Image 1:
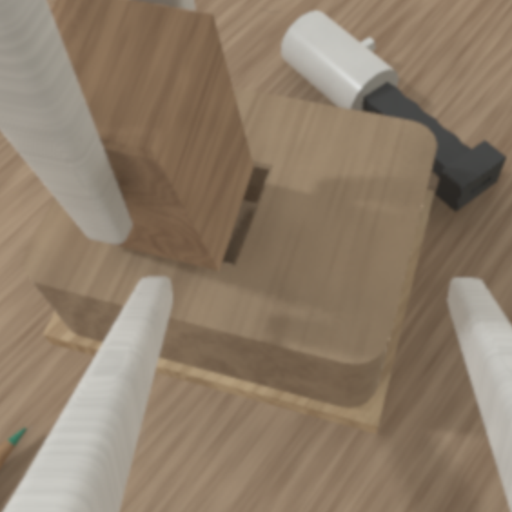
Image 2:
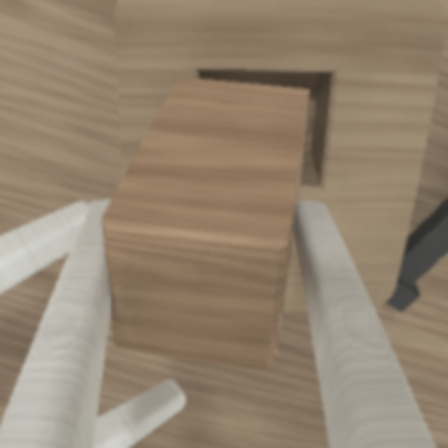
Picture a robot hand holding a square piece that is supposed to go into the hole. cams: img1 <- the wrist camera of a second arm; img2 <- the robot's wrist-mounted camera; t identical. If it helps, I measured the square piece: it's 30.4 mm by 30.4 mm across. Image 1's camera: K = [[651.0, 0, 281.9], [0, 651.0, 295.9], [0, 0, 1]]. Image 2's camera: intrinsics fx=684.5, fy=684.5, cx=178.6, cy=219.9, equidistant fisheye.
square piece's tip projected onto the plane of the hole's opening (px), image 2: (240, 129)
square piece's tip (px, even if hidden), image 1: (183, 206)

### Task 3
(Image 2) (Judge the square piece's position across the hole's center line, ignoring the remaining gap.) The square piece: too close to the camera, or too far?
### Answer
Too close

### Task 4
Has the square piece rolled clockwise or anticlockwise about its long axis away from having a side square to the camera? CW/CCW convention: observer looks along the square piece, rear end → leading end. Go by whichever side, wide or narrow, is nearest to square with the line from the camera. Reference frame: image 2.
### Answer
anticlockwise
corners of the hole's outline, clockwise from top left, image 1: (163, 145), (269, 167), (232, 262), (119, 235)

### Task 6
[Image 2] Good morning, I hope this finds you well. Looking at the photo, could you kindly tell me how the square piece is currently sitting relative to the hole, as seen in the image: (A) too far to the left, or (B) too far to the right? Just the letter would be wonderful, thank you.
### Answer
A
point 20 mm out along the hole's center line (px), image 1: (183, 151)
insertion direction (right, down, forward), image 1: [0.05, 0.47, 0.88]
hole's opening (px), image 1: (196, 200)
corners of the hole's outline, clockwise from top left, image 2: (198, 72), (333, 74), (320, 188), (197, 187)
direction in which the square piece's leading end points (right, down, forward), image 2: [0.22, -0.57, 0.79]
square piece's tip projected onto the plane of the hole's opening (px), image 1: (186, 216)
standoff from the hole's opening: 5 mm
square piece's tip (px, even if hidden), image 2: (241, 138)
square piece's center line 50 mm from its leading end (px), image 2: (201, 270)
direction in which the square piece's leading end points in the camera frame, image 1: [0.09, 0.29, 0.95]
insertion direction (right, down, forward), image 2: [0.02, -0.57, 0.82]

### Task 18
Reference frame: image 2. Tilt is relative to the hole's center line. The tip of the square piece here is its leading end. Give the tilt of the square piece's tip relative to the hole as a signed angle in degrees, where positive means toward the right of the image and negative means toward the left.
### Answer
+11°

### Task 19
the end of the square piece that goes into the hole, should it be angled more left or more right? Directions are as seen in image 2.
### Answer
left
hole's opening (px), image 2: (263, 132)

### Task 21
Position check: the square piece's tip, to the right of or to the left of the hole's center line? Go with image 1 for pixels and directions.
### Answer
left

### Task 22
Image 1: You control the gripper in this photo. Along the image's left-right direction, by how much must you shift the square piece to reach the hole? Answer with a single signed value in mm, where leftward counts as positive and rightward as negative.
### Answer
-4 mm

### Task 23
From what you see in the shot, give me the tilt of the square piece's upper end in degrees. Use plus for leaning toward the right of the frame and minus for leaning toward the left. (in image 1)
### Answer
-6°
